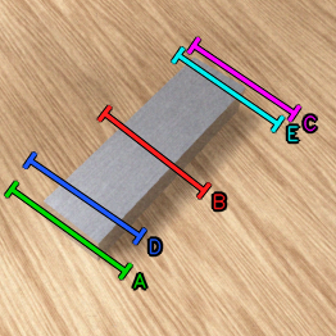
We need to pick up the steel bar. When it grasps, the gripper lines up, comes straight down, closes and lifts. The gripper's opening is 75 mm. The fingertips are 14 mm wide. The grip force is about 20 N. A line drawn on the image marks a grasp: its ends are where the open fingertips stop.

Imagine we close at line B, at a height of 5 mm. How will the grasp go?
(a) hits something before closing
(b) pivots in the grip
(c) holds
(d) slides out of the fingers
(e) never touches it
c
